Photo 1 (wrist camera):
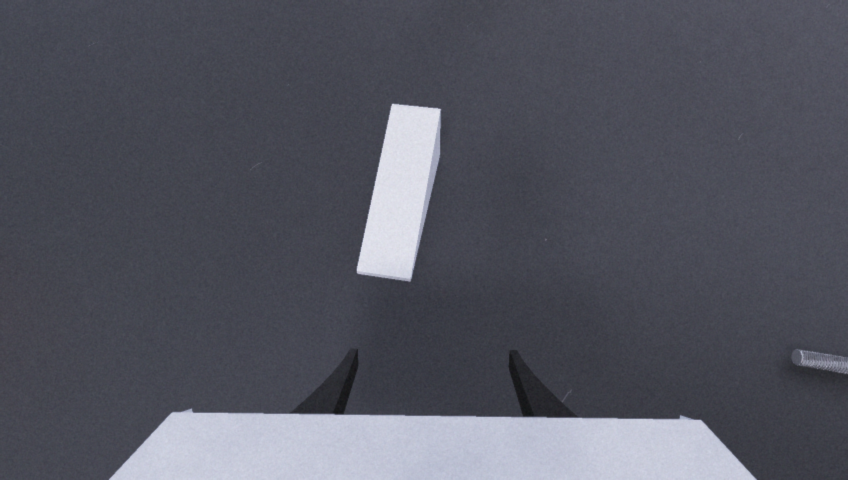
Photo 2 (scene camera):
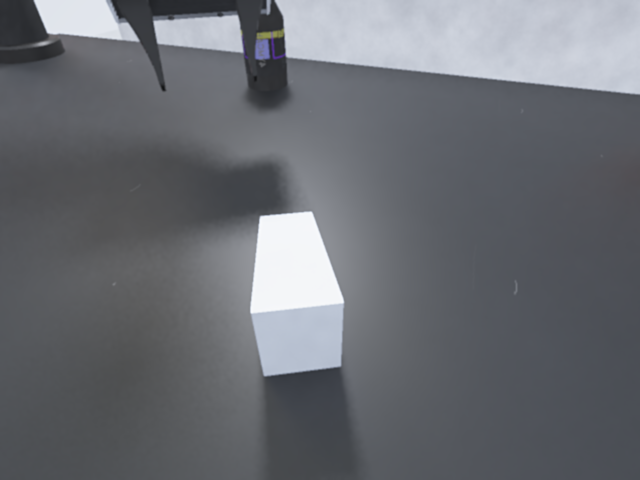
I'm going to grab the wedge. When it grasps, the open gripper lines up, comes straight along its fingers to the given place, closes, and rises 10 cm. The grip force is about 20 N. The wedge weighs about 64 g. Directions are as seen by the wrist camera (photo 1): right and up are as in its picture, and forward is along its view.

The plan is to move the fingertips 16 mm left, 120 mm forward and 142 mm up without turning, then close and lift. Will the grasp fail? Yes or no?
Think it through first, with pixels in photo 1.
Open fingertips: [360, 84] and [447, 83]
Their height above the table: 49 mm
Way in: clear.
Between the pads: nothing. They close 9 mm to the side of it.
Answer: Yes
